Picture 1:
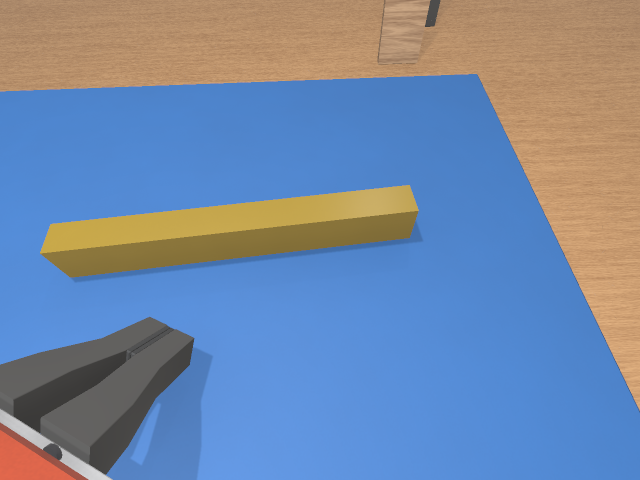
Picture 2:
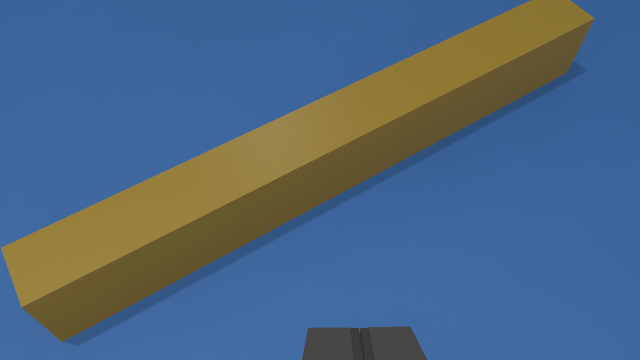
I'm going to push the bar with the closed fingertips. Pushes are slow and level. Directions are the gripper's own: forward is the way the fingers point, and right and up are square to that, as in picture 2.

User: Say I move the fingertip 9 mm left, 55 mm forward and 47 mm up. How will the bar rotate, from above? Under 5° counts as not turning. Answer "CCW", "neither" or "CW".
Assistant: CW

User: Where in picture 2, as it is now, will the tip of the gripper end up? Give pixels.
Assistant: (316, 115)

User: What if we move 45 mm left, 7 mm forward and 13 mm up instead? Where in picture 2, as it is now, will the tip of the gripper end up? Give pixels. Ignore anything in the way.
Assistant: (165, 292)
